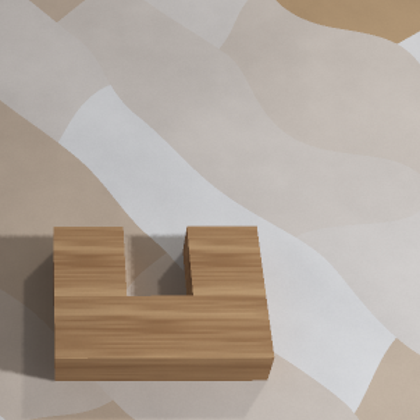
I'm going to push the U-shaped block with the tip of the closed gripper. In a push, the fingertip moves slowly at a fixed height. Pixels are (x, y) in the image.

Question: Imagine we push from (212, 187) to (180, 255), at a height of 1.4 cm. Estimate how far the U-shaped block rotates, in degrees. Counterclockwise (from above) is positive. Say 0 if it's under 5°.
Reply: 0

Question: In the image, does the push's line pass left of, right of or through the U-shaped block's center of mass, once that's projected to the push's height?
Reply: Through it

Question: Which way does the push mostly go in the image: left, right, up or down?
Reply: down
